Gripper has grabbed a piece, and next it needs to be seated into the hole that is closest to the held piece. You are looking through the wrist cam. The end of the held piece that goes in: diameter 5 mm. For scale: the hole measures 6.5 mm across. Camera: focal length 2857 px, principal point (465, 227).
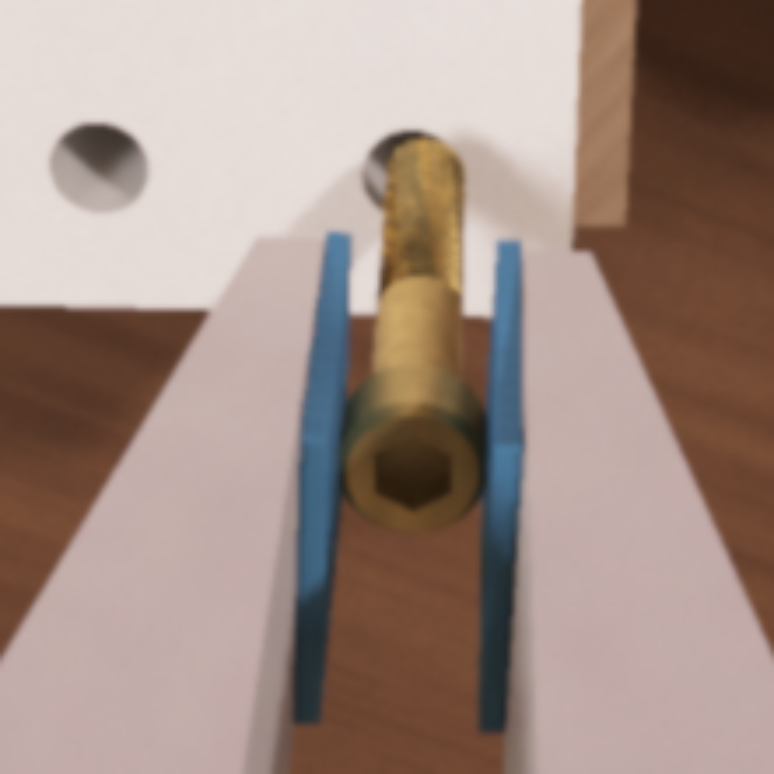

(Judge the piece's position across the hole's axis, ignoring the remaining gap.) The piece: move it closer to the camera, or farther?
Farther

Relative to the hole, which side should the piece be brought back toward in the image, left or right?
Left

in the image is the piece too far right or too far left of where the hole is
too far right

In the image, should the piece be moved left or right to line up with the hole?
Left
